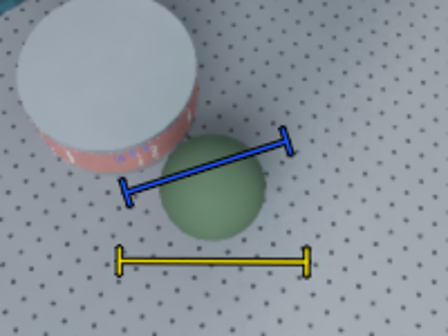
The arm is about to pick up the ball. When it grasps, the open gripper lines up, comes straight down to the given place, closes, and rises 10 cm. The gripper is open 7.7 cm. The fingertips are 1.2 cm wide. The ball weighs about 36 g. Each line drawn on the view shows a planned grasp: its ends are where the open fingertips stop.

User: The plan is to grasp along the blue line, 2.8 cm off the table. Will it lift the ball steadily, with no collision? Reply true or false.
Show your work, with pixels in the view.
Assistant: Open fingertips: (125, 192) and (286, 141)
Way in: clear.
The fingers overlap it by 2.0 cm from their tips.
Width at the pads: 4.5 cm
Once gripped, the pads press on it about 15° from head-on.
Weight: about 36 g
Center of mass: (212, 186), 0.9 cm horizontally from the middle of where it's gripped
The pads can hold that.
Answer: true
